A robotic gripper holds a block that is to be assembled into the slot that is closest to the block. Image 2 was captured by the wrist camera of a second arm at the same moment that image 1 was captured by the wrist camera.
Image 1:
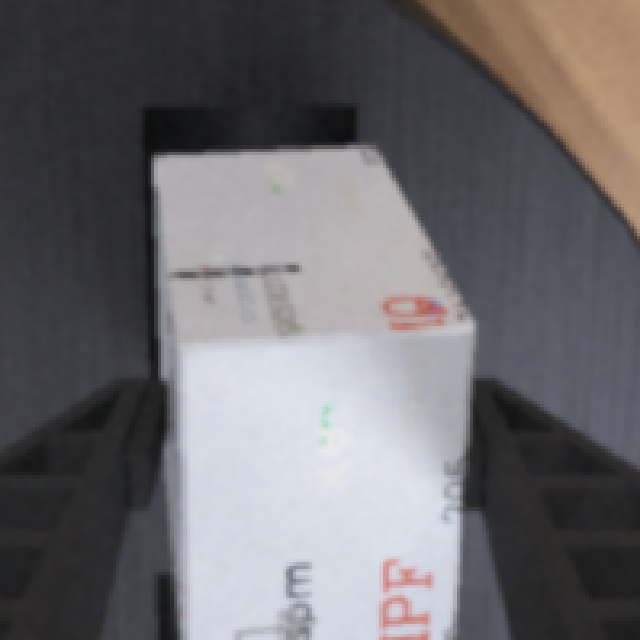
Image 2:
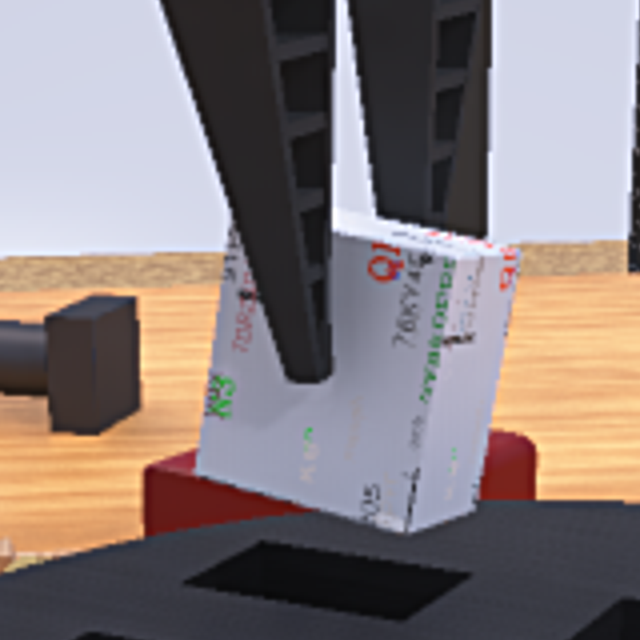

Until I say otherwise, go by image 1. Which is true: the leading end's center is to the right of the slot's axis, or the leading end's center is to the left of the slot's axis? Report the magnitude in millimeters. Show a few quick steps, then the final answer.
Leading end at (265, 299), slot at (251, 258)
Gap along the axis ≈ 12.9 mm
Pushed straight in, it lands at (264, 261)
Its miss has a component of 12.8 px right
Scale that way ≈ 8.24 px/mm
Offset = 12.8 / 8.24 = 1.6 mm
=> 1.6 mm right
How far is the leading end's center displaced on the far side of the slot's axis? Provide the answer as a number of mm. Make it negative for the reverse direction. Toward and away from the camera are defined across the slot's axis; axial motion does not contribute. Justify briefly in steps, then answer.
Image 1: leading end at (265, 299), slot at (251, 258)
Image 2: leading end at (335, 494), slot at (328, 579)
Let g be the gap along the axis, d the offset away from image 1's camera, and s the offset to the right in image 1
s ≈ 1.5 mm
In image 1 it looks 4.6 mm out along the axis: 0.33 g + 0.94 d - 0.01 s = 4.6
In image 2 it looks 12.6 mm out along the axis: 0.95 g - 0.14 d + 0.28 s = 12.6
Solving: g = 12.9 mm, d = 0.4 mm
=> 0.4
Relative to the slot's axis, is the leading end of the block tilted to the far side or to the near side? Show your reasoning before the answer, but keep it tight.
Leading end at (265, 299)
30 mm back along its center line: (306, 457)
If it were straight, that would be at (269, 423)
The difference has a component of 37.1 px to the far side
At about 10.26 px/mm, that's 37.1 / 10.26 = 3.6 mm
Its rear end leans asin(3.6 / 30) = 7° that way, so its leading end points to the near side
=> near side
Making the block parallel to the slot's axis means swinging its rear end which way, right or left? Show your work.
Leading end at (265, 299)
30 mm back along its center line: (306, 457)
If it were straight, that would be at (269, 423)
The difference has a component of 37.2 px right
At about 11.18 px/mm, that's 37.2 / 11.18 = 3.3 mm
Its rear end leans asin(3.3 / 30) = 6° that way, so its leading end points left
=> left
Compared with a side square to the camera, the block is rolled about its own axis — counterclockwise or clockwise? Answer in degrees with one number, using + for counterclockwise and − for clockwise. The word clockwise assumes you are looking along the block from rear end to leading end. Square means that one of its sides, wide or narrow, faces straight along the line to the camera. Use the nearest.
-13
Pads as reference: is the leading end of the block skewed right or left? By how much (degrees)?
9° left
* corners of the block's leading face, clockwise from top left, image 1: (158, 158), (369, 149), (360, 426), (167, 441)
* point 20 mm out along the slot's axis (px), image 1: (251, 321)
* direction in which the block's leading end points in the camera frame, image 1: [-0.15, -0.36, 0.92]
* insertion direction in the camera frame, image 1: [-0.04, -0.24, 0.97]
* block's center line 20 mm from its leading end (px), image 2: (356, 364)
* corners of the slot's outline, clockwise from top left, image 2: (178, 584), (261, 540), (476, 574), (402, 622)
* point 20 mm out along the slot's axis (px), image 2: (328, 450)
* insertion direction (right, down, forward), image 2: [0.00, 0.93, 0.36]
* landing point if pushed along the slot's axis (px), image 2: (335, 576)
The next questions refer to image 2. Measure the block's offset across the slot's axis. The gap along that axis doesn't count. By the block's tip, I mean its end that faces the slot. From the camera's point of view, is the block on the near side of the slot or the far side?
The far side.
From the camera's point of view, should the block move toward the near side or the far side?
Toward the near side.
